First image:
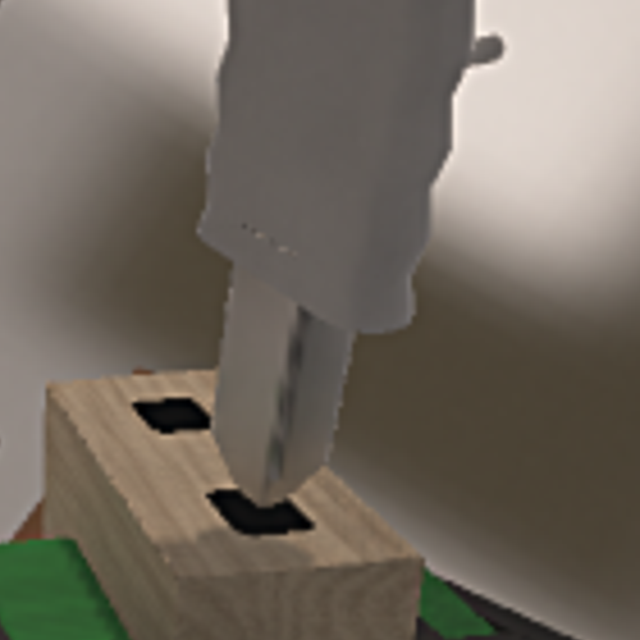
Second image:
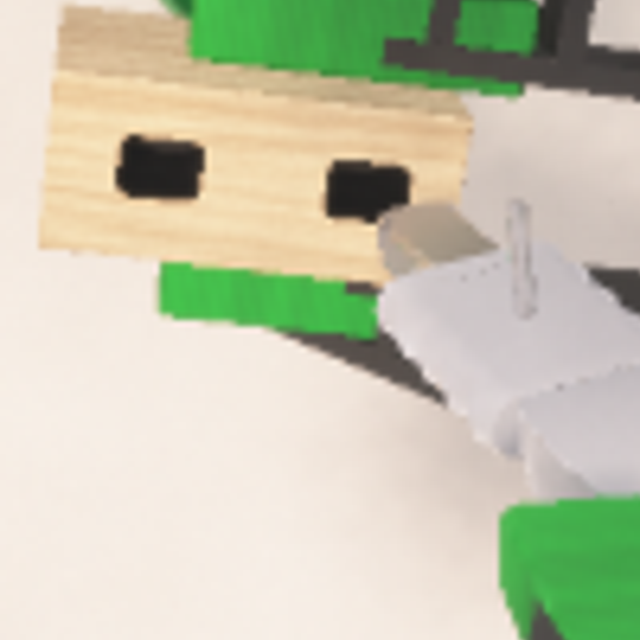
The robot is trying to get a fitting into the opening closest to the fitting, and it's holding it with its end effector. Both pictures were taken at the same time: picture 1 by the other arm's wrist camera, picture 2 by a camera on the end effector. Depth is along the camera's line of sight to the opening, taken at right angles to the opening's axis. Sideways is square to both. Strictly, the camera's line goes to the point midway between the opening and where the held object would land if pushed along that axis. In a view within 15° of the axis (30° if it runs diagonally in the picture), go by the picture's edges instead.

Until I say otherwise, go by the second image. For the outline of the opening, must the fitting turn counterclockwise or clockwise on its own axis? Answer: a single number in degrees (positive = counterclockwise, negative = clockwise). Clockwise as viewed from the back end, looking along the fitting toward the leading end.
-17
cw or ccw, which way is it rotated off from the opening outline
ccw
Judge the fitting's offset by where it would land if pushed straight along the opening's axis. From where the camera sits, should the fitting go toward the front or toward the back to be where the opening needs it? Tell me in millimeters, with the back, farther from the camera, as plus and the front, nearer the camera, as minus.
-3 mm
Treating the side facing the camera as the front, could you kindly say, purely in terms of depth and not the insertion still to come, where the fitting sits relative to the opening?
Behind it
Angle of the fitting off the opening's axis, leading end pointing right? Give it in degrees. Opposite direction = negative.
-10
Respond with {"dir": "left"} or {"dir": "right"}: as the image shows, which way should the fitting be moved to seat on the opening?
{"dir": "left"}
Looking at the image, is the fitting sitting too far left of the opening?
No
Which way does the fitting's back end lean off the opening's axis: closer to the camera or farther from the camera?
farther
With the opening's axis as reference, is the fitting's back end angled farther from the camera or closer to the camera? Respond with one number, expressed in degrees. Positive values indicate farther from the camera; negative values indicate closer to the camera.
7
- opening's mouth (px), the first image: [258, 510]
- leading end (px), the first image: [259, 491]
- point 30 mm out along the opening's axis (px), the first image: [290, 123]
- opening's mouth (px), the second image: [367, 192]
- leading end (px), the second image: [400, 218]
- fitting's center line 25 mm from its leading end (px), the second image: [498, 315]
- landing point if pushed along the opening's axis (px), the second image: [396, 208]
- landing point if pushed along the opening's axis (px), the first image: [256, 529]
